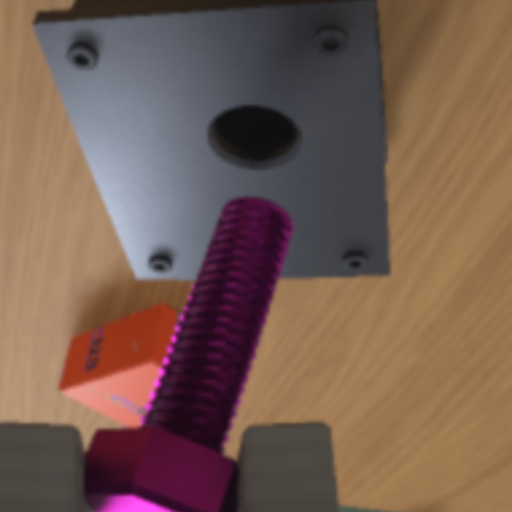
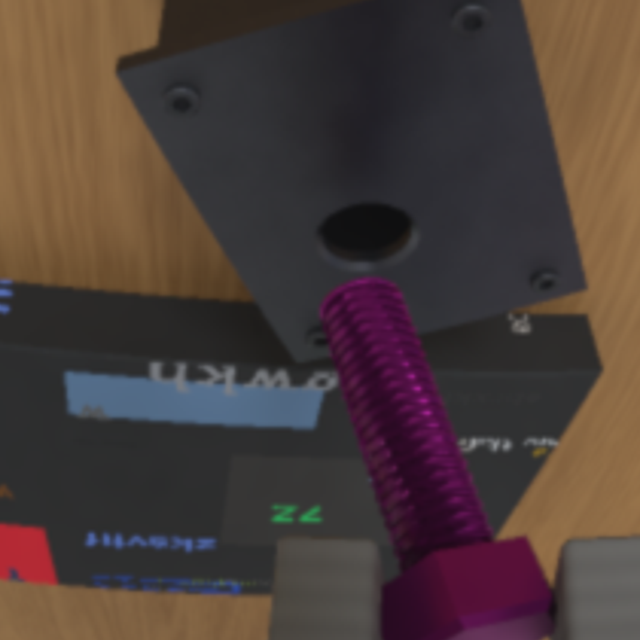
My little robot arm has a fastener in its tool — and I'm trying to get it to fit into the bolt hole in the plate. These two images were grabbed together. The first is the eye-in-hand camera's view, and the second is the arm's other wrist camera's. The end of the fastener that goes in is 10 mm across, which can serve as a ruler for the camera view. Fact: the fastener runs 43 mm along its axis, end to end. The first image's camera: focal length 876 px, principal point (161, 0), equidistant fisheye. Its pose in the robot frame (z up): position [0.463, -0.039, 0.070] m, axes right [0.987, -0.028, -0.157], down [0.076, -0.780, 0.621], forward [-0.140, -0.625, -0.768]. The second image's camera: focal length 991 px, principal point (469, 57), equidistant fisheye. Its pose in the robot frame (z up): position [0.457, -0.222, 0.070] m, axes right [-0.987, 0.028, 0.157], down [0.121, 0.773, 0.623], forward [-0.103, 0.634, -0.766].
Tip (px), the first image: (258, 219)
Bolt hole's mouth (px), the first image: (254, 138)
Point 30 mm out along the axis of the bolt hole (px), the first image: (231, 328)
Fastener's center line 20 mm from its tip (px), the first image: (213, 347)
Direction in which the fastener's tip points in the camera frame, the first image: [0.32, -0.59, 0.74]
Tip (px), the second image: (359, 303)
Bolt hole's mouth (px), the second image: (367, 238)
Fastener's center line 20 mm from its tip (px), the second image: (410, 449)
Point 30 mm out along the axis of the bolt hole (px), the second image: (393, 450)
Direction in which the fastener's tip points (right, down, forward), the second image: [-0.32, -0.60, 0.73]
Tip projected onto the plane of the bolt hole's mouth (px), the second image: (351, 226)
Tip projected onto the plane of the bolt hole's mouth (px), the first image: (265, 151)

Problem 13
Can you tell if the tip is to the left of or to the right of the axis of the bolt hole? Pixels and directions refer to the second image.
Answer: Left

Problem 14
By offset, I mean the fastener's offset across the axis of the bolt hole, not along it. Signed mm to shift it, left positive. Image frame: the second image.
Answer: -2 mm

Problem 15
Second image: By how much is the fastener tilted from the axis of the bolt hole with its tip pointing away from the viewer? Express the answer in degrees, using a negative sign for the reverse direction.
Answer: 0.0

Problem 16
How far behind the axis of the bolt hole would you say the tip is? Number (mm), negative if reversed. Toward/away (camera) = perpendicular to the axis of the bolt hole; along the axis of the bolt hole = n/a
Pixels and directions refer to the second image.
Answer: -2

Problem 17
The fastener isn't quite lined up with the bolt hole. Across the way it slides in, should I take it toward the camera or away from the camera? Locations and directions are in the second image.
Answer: away

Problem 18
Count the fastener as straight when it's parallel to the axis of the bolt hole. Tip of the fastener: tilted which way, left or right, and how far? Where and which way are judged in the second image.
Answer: 9.8° to the left

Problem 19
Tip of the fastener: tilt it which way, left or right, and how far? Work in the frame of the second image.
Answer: 9.8° to the right
